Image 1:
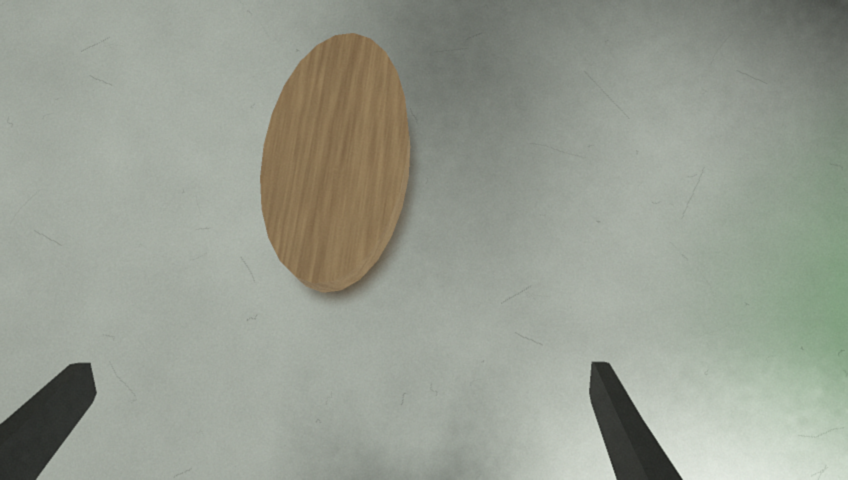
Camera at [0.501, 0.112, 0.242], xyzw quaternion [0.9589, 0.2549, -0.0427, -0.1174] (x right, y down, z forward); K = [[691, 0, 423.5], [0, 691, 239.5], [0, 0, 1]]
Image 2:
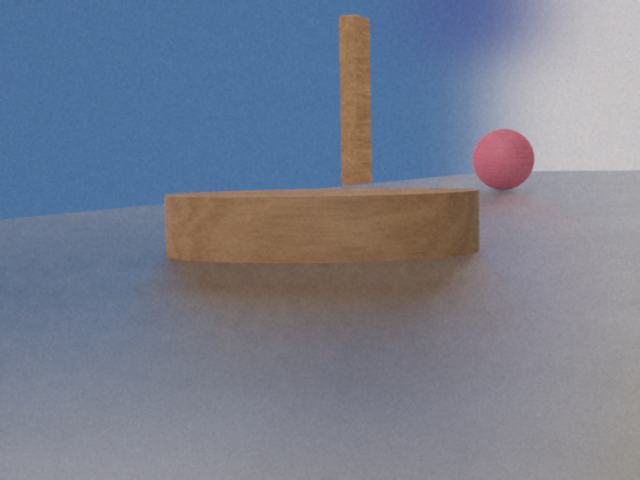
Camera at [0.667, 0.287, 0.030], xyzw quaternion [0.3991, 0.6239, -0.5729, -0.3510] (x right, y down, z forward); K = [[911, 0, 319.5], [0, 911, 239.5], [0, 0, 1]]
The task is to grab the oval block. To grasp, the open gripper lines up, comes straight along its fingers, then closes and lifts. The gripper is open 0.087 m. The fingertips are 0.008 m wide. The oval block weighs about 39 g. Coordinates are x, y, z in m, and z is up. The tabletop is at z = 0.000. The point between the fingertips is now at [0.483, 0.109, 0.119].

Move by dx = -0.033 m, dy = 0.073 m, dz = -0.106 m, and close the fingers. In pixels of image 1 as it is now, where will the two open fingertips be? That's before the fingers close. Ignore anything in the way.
[288, 162] and [535, 160]

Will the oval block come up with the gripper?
No

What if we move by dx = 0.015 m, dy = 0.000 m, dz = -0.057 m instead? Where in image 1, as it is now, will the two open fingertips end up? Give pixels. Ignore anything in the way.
[249, 419] and [593, 418]

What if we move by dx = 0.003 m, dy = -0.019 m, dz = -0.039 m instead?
[141, 467] and [528, 468]

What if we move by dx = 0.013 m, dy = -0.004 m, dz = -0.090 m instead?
[266, 428] and [558, 428]

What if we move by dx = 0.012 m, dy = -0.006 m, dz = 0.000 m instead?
[128, 441] and [637, 441]
